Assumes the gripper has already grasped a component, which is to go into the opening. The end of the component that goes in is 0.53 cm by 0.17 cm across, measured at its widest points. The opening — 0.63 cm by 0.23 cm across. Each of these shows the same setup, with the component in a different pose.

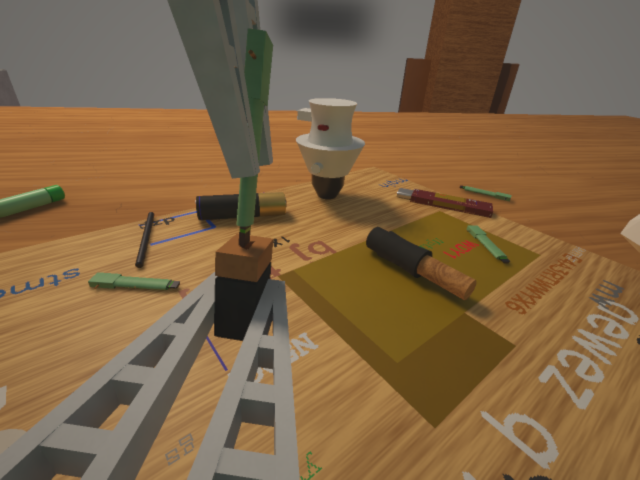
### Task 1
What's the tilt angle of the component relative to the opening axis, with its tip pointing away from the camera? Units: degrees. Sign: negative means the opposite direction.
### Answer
-6
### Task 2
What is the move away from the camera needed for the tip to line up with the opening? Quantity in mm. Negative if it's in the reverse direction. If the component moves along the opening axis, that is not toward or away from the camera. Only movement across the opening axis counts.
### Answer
2
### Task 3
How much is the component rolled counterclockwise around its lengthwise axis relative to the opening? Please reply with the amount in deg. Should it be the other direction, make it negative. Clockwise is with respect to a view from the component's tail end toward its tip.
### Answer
3
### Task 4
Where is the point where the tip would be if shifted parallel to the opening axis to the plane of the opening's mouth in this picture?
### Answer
[243, 247]
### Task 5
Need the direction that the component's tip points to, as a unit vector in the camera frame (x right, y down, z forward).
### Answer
[-0.13, 0.97, 0.20]

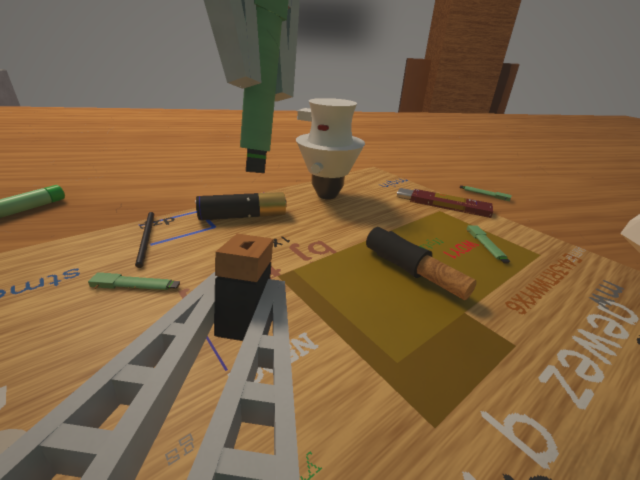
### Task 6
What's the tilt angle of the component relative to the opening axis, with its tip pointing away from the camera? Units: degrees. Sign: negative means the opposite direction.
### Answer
-5
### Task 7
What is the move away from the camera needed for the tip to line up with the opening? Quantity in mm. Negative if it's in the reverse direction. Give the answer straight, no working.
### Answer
1
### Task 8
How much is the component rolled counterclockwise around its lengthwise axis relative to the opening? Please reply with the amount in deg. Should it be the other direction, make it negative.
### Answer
-40
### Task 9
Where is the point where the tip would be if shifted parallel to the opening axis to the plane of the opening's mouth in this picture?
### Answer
[249, 246]
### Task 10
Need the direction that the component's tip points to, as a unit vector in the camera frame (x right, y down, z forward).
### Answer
[-0.13, 0.97, 0.21]

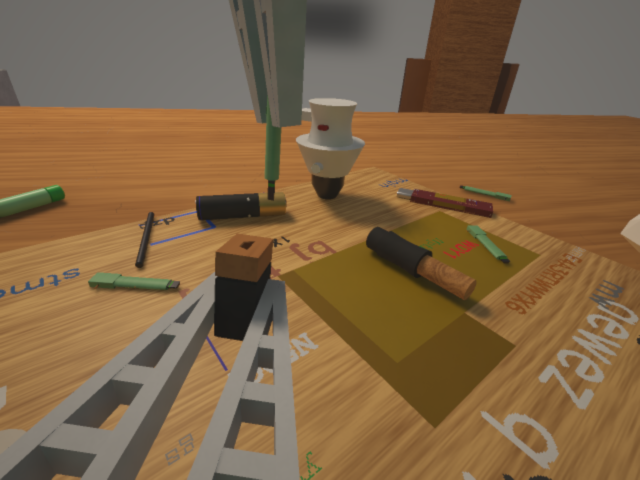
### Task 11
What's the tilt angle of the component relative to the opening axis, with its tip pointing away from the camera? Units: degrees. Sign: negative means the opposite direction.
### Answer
1
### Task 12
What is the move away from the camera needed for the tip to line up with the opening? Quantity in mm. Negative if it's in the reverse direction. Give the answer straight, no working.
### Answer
-3
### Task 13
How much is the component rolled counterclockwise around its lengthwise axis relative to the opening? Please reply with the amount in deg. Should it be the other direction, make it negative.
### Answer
12
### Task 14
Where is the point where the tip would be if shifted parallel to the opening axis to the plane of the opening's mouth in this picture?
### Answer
[267, 242]
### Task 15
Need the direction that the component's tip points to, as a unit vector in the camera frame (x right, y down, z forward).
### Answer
[-0.09, 0.94, 0.32]

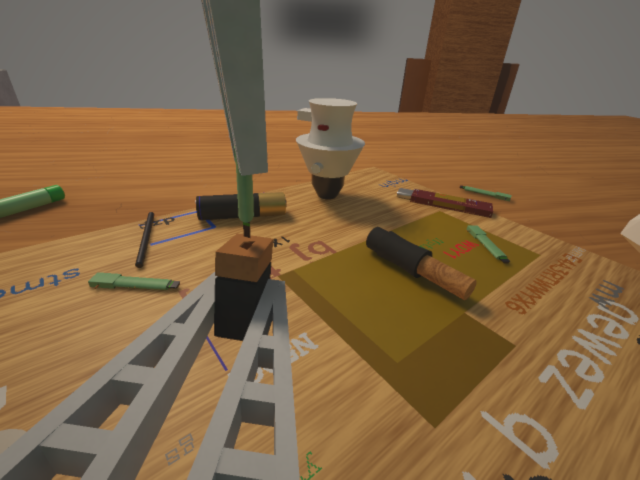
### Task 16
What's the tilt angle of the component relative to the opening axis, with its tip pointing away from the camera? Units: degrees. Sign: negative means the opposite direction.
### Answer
12
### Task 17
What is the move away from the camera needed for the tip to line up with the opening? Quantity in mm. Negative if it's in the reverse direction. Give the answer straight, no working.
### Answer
0
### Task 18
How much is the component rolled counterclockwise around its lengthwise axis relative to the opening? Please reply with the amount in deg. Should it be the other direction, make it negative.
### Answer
18
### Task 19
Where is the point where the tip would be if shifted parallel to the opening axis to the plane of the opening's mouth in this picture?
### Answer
[246, 244]
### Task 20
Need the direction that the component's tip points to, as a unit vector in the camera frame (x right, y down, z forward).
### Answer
[-0.08, 0.86, 0.50]
